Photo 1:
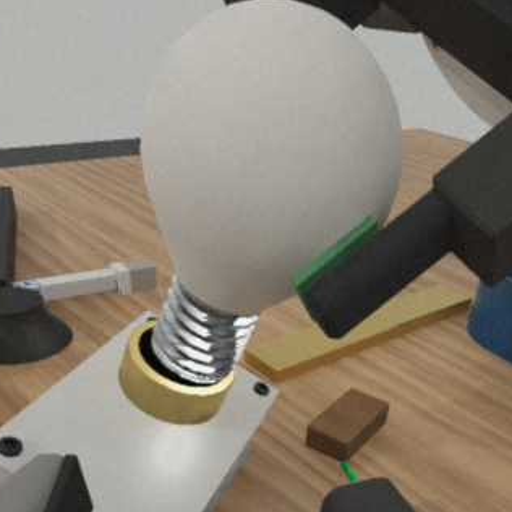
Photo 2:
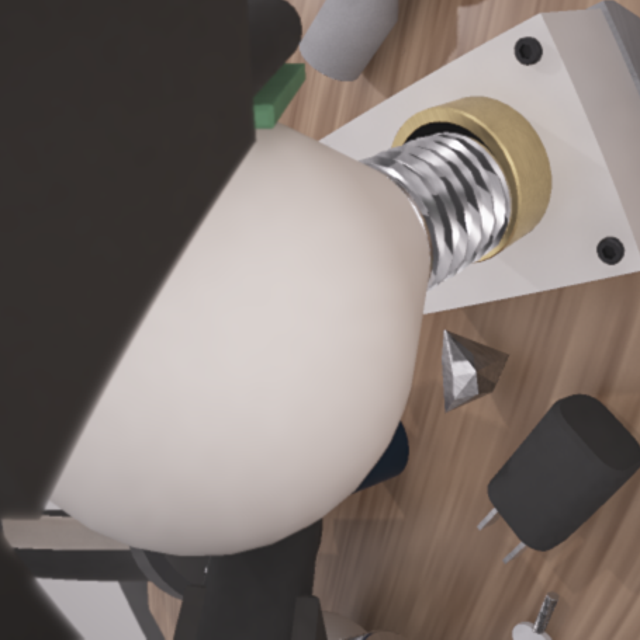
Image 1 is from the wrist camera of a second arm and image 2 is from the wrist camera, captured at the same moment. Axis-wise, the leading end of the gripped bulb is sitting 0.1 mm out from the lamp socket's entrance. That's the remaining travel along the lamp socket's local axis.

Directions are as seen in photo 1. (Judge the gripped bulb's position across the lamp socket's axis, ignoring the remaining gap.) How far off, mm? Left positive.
-2 mm

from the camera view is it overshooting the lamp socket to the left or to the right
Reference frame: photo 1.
to the right

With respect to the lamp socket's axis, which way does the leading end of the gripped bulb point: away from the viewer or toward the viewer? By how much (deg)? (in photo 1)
0°

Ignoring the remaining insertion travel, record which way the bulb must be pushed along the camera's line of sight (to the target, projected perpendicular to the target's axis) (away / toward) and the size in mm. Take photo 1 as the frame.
Toward, 2 mm

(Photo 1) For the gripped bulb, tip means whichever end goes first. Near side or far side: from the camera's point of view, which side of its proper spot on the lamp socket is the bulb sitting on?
Far side
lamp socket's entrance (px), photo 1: (184, 355)
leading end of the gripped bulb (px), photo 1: (192, 355)
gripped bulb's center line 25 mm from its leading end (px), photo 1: (220, 286)
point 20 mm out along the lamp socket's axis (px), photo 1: (206, 300)
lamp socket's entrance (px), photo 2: (448, 188)
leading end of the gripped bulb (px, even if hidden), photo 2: (459, 193)
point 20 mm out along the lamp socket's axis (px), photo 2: (380, 221)
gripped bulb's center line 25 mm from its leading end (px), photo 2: (372, 237)
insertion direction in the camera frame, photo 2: [0.64, -0.37, 0.67]
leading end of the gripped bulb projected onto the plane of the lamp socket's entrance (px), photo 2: (459, 193)
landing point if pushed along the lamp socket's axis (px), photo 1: (192, 355)

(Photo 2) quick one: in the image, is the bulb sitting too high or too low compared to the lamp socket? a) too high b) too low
b
